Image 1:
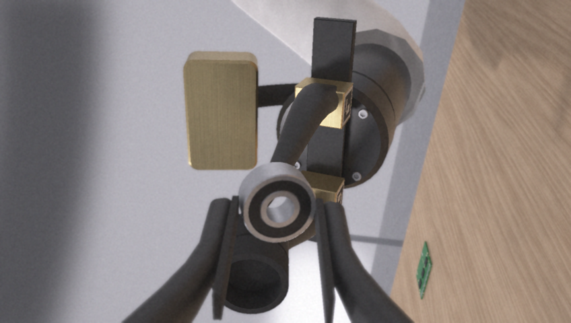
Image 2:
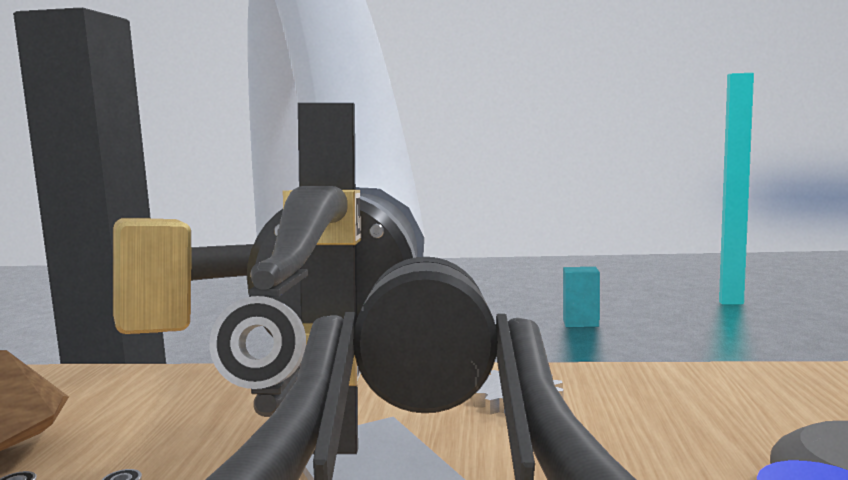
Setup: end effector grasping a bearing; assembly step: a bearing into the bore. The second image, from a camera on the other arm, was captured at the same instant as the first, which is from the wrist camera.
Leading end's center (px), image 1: [273, 195]
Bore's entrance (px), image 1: [250, 284]
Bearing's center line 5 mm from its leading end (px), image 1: [277, 204]
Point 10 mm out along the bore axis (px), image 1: [247, 309]
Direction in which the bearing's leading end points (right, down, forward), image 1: [-0.23, -0.37, 0.90]
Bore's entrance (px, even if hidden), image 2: [425, 316]
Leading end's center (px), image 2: [256, 342]
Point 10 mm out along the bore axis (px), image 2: [425, 307]
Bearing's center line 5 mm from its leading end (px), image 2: [260, 342]
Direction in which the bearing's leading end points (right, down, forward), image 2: [0.07, -0.16, -0.99]
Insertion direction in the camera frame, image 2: [0.00, 0.08, -1.00]
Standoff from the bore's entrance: 5 mm
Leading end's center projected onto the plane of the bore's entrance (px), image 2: [249, 348]
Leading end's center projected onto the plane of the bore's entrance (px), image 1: [273, 185]
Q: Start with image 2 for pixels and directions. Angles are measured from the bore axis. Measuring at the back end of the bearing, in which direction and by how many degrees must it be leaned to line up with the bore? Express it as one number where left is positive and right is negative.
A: -4°
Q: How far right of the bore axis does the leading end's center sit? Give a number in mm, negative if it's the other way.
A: -34
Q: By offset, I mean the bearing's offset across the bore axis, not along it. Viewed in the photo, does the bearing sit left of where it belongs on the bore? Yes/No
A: Yes
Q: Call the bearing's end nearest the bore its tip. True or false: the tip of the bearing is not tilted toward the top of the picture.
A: False
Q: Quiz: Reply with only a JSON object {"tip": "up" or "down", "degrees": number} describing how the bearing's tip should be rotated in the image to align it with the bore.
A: {"tip": "down", "degrees": 13}
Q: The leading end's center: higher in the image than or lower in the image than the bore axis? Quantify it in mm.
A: Lower, 6 mm
